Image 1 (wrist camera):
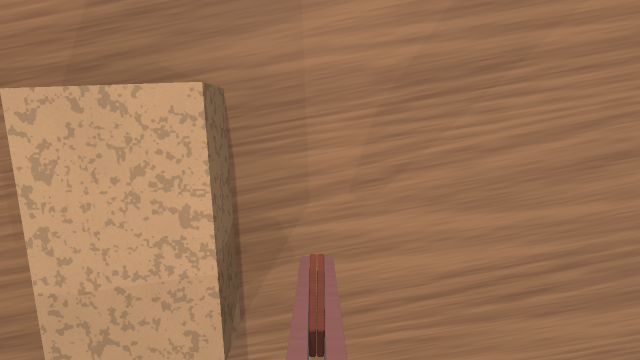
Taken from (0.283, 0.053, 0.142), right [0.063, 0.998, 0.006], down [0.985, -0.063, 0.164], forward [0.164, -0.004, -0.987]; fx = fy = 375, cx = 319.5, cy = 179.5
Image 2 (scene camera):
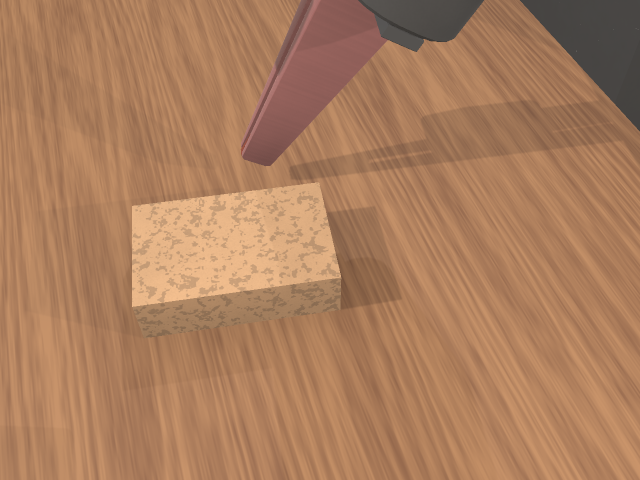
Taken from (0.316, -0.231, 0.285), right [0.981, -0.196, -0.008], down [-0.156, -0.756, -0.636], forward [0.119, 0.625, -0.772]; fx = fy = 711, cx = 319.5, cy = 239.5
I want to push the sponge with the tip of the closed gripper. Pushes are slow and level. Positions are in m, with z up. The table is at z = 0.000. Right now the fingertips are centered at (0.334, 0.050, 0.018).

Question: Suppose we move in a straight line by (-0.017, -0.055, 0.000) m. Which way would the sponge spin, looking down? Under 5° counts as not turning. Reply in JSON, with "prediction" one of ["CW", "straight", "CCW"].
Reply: {"prediction": "straight"}

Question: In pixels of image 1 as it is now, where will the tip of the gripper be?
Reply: (152, 230)

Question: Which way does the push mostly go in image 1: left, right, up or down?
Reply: left

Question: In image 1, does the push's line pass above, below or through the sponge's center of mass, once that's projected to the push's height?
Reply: Through it
